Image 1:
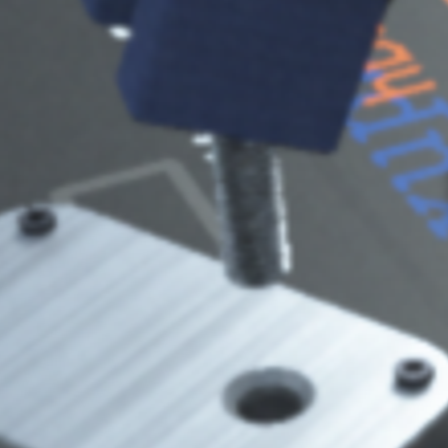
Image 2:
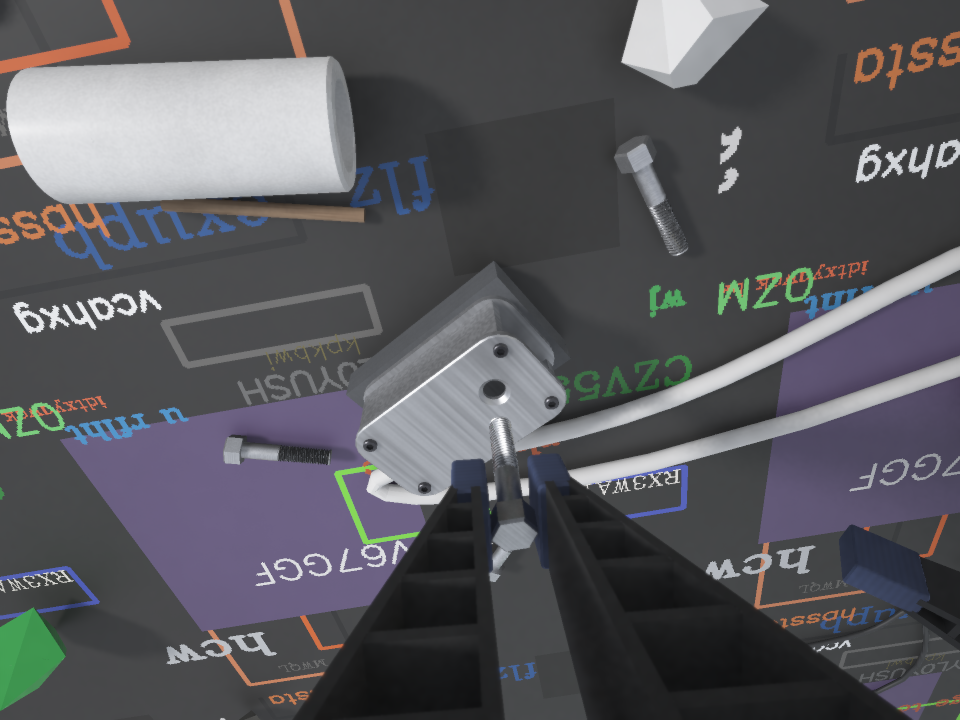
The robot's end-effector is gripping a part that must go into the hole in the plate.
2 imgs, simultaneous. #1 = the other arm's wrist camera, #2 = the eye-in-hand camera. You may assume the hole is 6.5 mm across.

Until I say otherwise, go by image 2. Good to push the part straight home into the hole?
Yes. It's lined up and straight, so slide it straight in.
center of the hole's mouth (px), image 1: (268, 395)
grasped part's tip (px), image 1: (256, 272)
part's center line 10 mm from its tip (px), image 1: (247, 179)
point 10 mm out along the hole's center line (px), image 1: (260, 309)
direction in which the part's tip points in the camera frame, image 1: [0.04, 0.76, 0.65]
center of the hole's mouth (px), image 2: (494, 392)
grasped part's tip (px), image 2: (500, 424)
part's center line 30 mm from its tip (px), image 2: (511, 512)
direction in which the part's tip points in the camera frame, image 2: [-0.05, -0.54, 0.84]
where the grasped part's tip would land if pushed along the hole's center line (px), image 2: (495, 392)
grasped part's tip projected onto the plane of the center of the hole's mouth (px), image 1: (268, 397)
